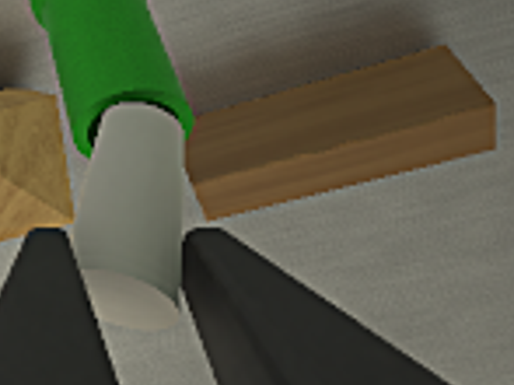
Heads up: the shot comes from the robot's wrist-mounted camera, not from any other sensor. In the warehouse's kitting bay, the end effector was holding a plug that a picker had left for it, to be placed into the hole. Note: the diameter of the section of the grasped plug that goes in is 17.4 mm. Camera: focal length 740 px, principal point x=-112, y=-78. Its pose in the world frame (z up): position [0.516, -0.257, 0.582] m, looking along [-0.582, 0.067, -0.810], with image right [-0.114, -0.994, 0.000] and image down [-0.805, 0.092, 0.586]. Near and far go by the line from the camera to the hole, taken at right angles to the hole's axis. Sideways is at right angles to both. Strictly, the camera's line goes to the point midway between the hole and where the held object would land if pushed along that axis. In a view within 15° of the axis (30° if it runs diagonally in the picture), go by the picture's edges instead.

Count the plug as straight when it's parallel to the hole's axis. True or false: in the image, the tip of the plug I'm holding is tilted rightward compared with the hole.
True
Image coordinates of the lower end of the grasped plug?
x=142, y=127
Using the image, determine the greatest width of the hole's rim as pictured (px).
93 px
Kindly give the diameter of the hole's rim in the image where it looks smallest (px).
57 px
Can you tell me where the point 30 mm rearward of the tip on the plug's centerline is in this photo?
x=120, y=279
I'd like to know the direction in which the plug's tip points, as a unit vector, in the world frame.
[0.07, -0.36, -0.93]
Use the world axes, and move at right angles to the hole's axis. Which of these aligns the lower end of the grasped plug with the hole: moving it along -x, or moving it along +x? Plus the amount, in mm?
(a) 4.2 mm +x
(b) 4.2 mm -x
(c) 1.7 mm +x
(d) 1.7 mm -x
b
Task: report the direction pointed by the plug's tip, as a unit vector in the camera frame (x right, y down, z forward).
[0.35, -0.64, 0.69]
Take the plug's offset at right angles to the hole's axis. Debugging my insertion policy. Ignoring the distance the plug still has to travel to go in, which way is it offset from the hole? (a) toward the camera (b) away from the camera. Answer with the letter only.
a
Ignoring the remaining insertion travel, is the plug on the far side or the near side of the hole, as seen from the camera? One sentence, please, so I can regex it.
It is on the near side.
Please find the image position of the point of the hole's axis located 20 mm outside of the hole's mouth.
x=163, y=222
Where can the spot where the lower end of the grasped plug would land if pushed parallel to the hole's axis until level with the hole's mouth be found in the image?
x=137, y=115
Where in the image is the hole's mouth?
x=132, y=129
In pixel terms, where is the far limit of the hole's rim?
x=141, y=155
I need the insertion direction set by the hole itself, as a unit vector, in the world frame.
[0.00, 0.00, -1.00]
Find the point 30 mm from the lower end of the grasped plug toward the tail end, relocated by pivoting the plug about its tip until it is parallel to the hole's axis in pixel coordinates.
x=194, y=280
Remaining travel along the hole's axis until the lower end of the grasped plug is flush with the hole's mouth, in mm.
2.9 mm
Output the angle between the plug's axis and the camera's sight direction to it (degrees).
55°
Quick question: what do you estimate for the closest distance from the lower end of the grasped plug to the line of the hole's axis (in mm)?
4.3 mm
